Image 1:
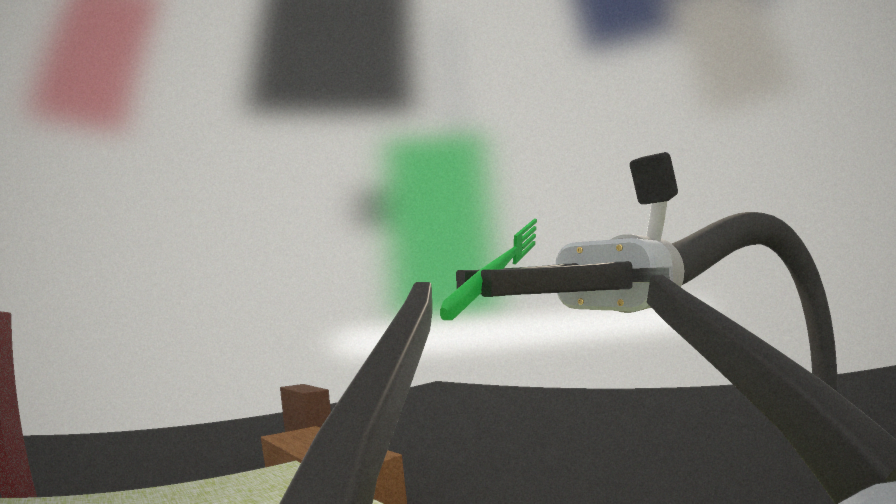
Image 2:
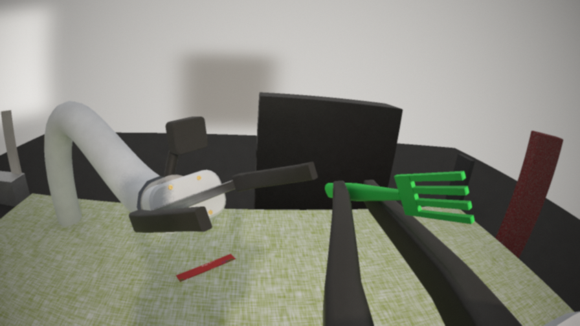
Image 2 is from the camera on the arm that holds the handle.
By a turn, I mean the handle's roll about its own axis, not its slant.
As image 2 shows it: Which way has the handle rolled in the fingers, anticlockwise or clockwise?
Anticlockwise
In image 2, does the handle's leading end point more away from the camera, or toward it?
Away
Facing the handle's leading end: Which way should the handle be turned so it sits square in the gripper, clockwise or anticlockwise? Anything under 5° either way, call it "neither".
Anticlockwise
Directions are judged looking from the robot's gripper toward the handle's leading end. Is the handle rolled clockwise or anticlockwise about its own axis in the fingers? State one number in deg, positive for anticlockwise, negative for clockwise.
19.6
